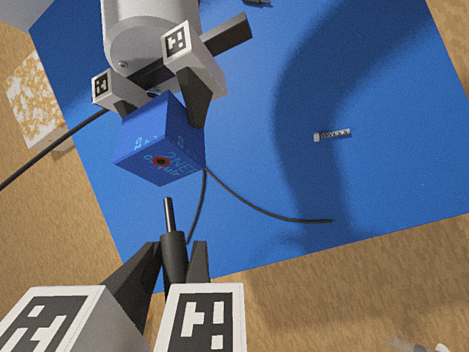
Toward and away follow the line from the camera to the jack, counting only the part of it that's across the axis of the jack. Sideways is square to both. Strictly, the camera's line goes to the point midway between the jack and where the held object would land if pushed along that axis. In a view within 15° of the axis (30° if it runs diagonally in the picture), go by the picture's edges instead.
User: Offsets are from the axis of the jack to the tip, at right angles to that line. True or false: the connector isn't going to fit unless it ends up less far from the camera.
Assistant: False

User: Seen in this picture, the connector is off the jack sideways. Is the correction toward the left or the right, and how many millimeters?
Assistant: Toward the left, 4 mm

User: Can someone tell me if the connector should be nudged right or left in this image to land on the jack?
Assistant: It should be nudged left.

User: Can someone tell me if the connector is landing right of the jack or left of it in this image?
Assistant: It's landing right of it.

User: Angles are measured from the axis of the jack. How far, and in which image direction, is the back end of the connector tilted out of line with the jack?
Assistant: 9° to the right

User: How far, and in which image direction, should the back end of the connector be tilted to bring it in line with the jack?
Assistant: 9° to the left
